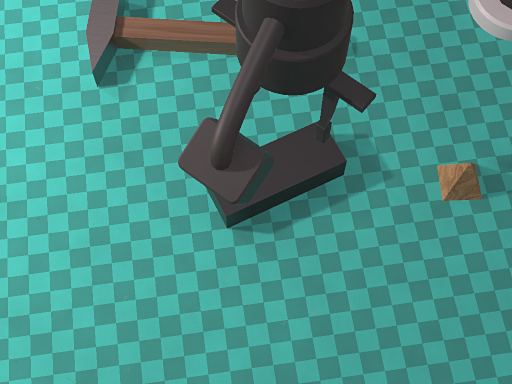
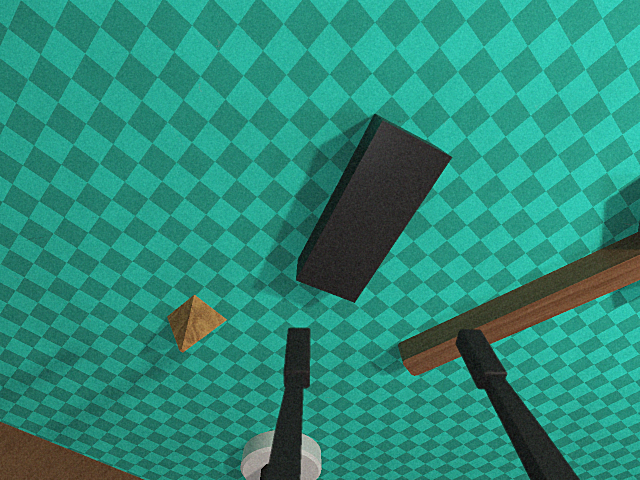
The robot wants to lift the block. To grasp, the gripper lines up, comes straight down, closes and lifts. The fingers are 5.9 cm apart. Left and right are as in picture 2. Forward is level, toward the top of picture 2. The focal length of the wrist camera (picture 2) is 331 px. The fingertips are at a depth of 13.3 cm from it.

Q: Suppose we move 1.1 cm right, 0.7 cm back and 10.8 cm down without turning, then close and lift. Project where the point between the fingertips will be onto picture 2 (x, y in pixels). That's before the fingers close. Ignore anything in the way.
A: (370, 230)

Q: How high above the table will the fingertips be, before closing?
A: 1.4 cm

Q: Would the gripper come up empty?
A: Yes
